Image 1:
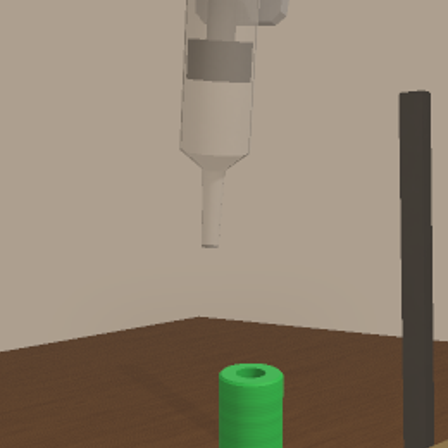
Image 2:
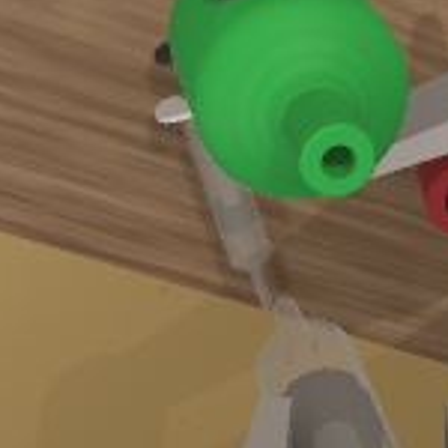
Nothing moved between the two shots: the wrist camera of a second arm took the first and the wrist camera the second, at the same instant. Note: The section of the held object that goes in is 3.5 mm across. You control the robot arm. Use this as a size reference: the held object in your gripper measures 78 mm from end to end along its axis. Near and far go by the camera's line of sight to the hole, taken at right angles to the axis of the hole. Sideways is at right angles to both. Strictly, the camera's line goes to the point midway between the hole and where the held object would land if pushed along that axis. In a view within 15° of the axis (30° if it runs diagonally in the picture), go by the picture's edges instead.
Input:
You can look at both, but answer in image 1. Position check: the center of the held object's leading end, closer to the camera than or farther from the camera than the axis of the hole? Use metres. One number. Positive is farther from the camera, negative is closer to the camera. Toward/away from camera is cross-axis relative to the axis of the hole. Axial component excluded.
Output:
0.0134
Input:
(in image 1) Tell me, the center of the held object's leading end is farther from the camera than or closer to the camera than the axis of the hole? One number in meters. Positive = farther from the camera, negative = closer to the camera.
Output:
0.0134
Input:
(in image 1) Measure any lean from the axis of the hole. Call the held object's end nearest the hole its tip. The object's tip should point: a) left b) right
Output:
b
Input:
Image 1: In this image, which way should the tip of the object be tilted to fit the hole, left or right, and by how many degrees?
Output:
Right, 4 degrees
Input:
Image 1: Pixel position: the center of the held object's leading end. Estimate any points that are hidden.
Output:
(209, 246)
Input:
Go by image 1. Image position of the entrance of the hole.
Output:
(250, 372)
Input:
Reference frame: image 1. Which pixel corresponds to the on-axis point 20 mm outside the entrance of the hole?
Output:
(250, 245)
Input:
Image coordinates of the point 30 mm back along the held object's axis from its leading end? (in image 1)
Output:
(219, 57)
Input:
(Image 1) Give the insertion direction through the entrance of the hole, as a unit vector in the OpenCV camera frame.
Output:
[0.00, 0.97, 0.24]
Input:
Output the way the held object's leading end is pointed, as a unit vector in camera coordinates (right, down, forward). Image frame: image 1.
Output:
[-0.06, 0.97, 0.24]
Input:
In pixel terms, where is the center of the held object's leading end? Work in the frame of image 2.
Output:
(284, 308)
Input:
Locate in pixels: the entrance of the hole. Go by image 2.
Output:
(338, 162)
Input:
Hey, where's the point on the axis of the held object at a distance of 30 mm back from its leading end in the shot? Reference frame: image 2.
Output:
(330, 429)
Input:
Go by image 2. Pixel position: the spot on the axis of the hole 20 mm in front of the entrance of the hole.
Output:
(374, 227)
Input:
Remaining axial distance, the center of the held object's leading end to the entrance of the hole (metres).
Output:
0.0170 m
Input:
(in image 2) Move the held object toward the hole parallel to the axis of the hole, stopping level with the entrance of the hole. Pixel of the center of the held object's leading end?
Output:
(261, 246)
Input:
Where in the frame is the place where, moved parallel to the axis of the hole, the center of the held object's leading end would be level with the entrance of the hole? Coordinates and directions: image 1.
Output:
(211, 346)
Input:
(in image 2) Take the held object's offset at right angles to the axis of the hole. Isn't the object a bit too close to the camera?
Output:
No
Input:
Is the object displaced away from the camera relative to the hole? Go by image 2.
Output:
Yes
